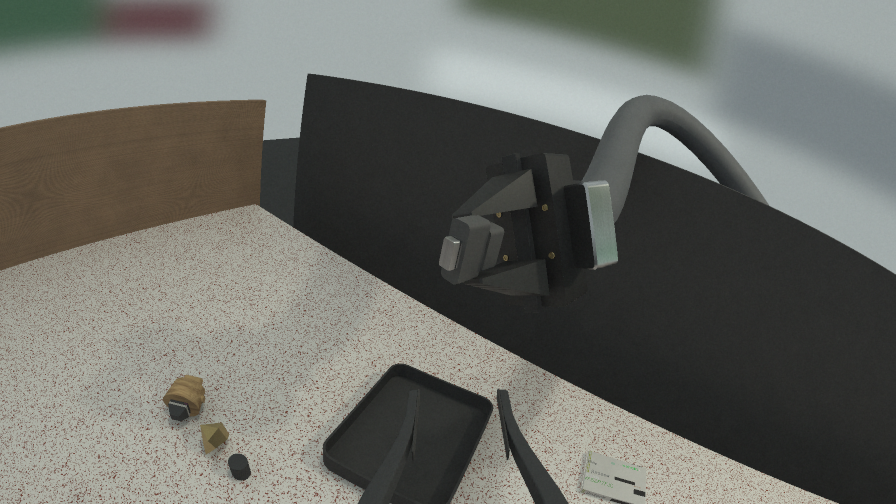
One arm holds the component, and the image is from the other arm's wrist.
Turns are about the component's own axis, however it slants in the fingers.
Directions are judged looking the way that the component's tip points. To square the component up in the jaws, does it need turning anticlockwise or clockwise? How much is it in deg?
Clockwise, 28°

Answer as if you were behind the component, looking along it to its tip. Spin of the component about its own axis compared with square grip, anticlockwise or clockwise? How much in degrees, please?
Anticlockwise, 28°

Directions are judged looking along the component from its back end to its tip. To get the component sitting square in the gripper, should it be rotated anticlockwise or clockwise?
Clockwise
